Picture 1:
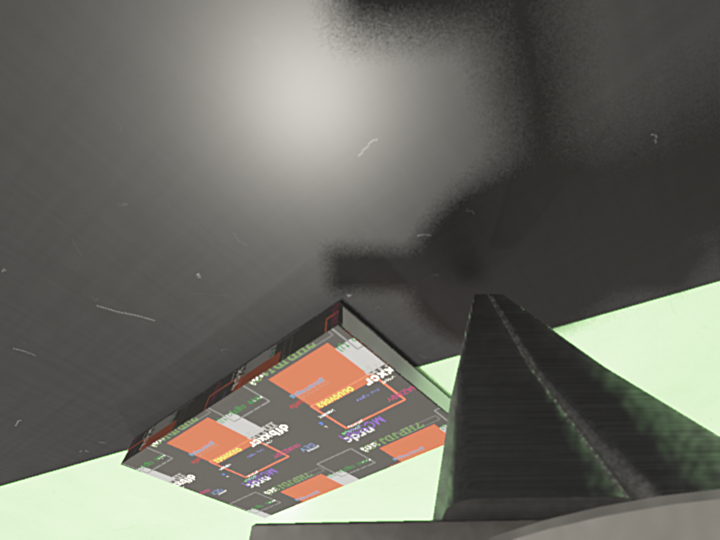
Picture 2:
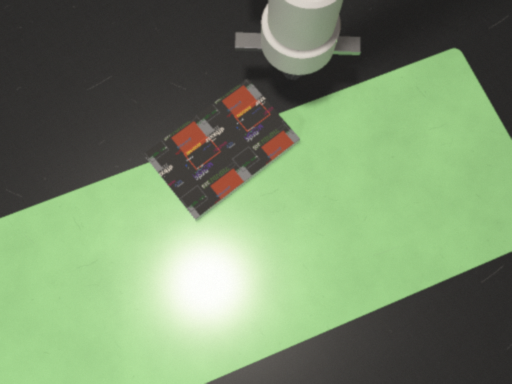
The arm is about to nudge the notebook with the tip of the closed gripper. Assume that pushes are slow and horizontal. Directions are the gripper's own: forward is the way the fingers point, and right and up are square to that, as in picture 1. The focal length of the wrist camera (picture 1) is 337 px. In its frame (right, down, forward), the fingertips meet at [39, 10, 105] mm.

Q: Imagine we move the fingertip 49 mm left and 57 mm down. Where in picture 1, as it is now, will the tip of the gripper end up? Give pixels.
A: [333, 409]

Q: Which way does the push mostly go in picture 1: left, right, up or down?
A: left

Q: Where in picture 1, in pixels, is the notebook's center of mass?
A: [292, 437]

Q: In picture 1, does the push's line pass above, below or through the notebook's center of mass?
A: Through it

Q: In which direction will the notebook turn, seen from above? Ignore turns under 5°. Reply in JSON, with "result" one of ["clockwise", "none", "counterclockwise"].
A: {"result": "none"}
